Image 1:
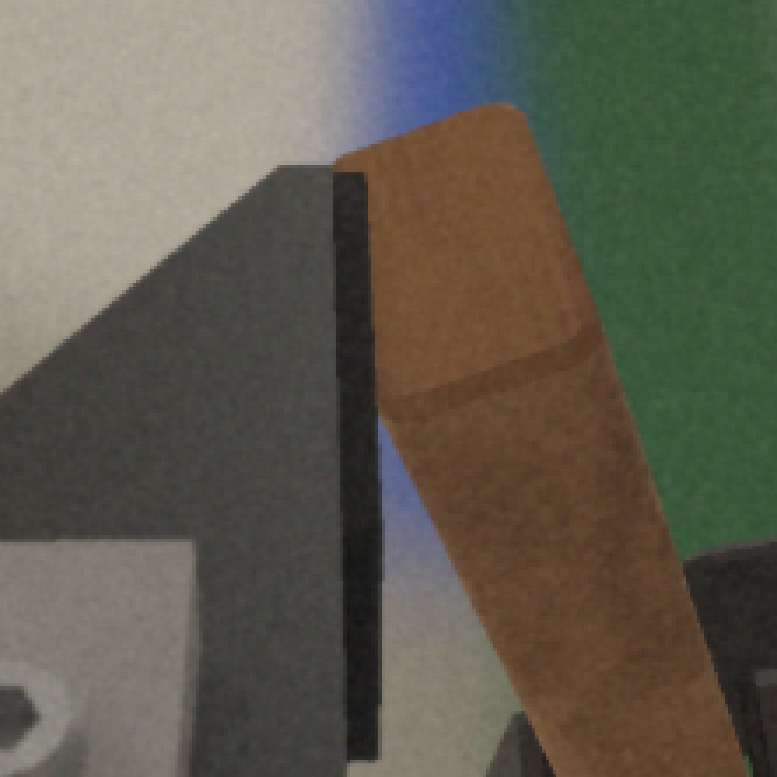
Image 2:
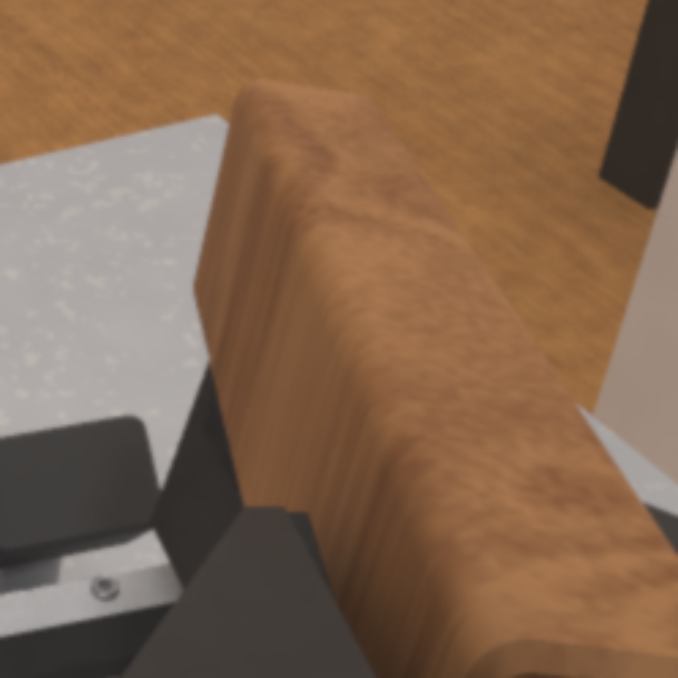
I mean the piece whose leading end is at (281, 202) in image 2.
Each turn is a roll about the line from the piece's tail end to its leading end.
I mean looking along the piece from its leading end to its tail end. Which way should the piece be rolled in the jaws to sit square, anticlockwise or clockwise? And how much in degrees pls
Clockwise, 9 deg
